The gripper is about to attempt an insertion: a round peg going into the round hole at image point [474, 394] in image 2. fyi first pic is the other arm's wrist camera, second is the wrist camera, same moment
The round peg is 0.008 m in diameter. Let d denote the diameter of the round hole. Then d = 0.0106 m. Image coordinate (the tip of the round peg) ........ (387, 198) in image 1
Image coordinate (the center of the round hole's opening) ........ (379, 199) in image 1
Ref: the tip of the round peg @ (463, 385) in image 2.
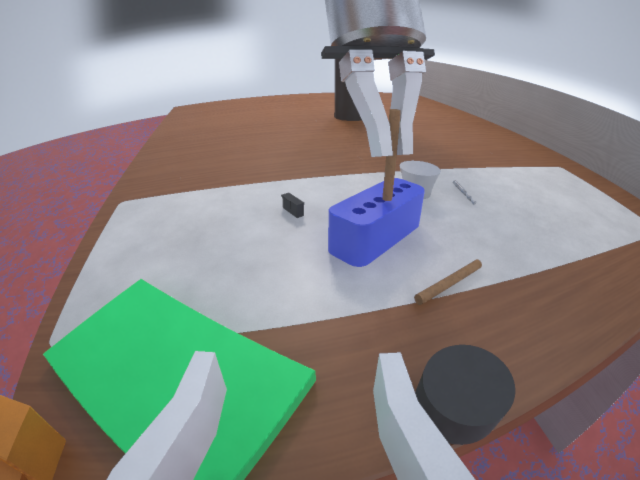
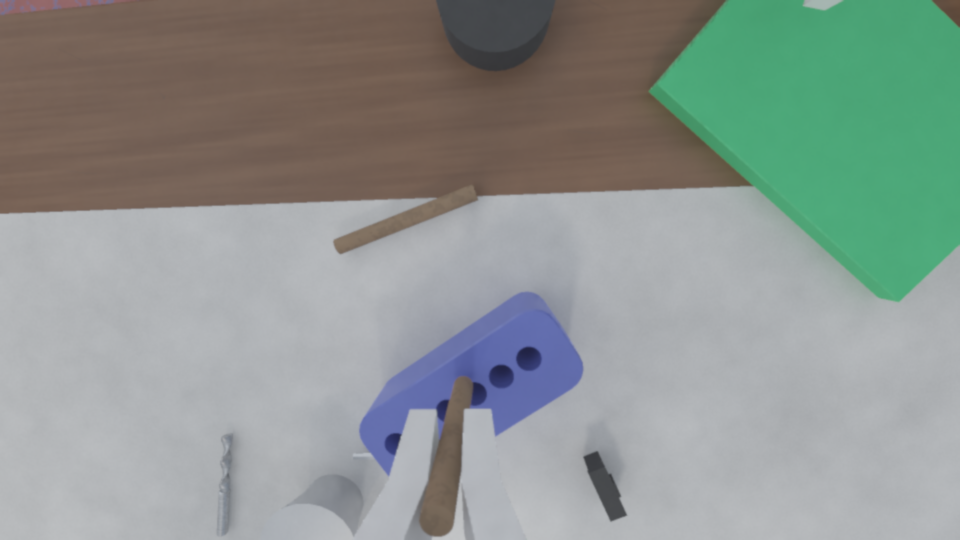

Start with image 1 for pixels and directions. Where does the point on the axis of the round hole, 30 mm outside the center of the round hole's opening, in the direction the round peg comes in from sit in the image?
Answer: (382, 165)

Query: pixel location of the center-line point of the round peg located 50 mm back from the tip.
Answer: (392, 138)

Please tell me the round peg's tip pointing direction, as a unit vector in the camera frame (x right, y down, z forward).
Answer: [0.00, 0.84, 0.54]

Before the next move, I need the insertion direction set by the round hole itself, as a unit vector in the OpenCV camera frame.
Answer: [0.00, 0.84, 0.54]

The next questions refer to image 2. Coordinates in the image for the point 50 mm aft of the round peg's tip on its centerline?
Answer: (448, 460)

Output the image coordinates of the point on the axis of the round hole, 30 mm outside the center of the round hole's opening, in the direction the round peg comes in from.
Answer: (469, 433)

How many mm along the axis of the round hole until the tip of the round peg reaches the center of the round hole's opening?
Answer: 2.9 mm

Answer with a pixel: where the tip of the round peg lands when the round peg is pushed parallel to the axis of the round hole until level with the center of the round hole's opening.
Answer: (464, 382)

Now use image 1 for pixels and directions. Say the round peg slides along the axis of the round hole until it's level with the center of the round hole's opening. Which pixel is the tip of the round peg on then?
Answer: (386, 202)

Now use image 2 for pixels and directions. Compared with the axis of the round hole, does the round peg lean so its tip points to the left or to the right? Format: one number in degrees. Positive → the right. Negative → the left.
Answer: 0

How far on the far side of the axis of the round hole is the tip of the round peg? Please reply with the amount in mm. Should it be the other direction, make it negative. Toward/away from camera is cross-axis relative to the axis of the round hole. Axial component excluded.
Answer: -4.4

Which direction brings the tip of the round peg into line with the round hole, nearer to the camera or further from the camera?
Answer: Further

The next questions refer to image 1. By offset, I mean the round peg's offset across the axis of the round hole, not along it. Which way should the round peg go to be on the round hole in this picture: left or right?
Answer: left

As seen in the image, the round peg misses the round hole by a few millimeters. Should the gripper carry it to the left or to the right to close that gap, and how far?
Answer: To the left, 6.0 mm
